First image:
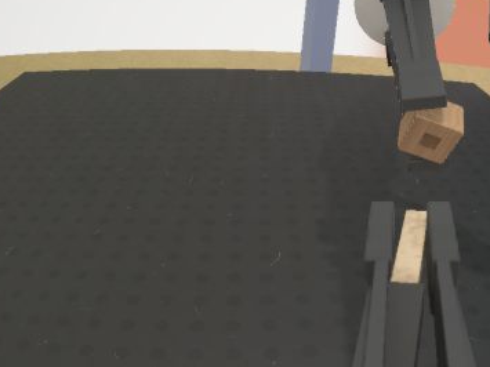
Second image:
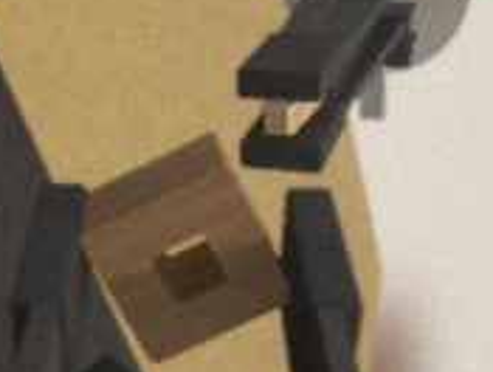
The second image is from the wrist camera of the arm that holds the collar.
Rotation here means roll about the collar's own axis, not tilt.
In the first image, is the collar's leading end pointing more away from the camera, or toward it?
Toward
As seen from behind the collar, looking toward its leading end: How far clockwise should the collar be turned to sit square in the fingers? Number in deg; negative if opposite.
+27
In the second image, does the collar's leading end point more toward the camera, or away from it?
Away
